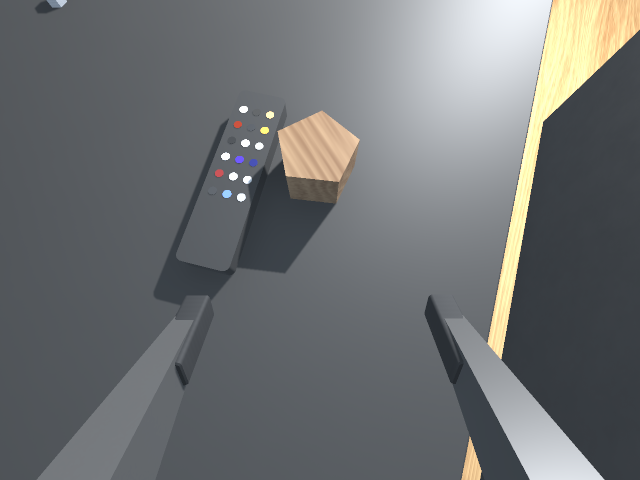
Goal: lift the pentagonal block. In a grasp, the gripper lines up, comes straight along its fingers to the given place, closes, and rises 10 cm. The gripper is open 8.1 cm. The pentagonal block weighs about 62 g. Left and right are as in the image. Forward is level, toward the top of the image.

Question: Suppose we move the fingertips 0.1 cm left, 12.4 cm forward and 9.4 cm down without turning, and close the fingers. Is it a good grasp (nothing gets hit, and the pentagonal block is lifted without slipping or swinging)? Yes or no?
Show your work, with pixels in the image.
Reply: Open fingertips: [266, 155] and [369, 155]
Their height above the table: 2.9 cm
Way in: clear.
The fingers overlap it by 2.1 cm from their tips.
Width at the pads: 5.7 cm
Once gripped, the pads press on it about 20° from head-on.
Weight: about 62 g
Center of mass: [317, 160]
The pads can hold that.
Answer: Yes

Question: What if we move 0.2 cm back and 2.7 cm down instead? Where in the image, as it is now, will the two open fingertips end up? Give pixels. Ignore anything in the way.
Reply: [231, 314] and [407, 314]
